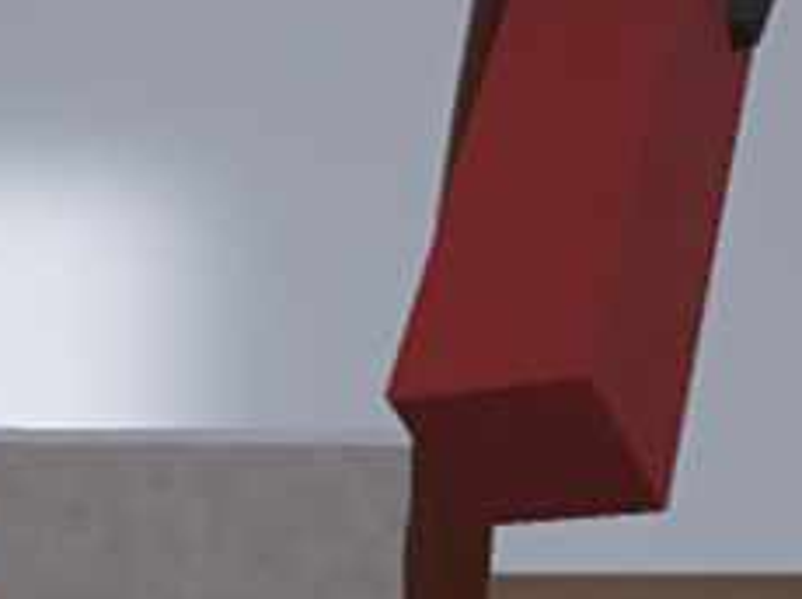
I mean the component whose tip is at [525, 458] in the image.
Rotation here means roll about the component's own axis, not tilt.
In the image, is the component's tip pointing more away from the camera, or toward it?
Toward
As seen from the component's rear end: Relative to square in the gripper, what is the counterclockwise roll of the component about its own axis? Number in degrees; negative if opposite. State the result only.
-9.8
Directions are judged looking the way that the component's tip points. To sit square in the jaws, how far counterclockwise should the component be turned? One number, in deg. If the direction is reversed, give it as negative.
9.8
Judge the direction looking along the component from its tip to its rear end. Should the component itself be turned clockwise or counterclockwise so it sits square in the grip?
Clockwise
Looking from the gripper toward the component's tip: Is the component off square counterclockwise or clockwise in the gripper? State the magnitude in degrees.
Clockwise, 9.8°
